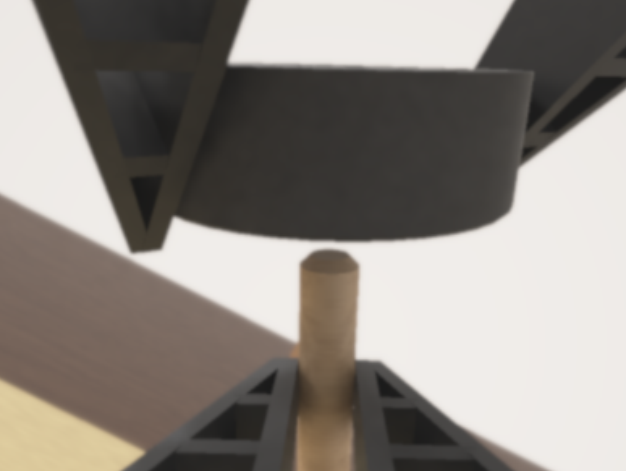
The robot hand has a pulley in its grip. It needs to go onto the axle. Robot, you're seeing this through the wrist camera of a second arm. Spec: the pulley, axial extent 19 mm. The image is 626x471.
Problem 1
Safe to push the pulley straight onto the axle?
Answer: Yes. It's lined up and straight, so guide it straight on.
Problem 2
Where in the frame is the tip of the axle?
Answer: [330, 254]
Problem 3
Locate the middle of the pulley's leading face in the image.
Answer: [331, 196]
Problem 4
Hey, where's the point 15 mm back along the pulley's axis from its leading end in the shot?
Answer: [334, 92]
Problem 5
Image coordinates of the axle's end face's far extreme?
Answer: [330, 248]
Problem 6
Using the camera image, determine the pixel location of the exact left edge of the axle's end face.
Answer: [310, 253]
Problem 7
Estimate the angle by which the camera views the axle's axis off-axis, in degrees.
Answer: 73°
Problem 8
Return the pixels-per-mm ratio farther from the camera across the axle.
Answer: 1.8
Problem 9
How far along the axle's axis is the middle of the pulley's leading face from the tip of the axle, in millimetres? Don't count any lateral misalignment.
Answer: 9.3 mm
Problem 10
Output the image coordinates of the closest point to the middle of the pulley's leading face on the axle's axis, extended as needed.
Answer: [331, 196]
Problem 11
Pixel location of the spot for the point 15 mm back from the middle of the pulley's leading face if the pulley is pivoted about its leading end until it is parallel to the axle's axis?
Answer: [334, 92]
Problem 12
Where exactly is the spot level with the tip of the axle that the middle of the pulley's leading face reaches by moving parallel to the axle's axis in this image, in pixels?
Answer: [330, 254]
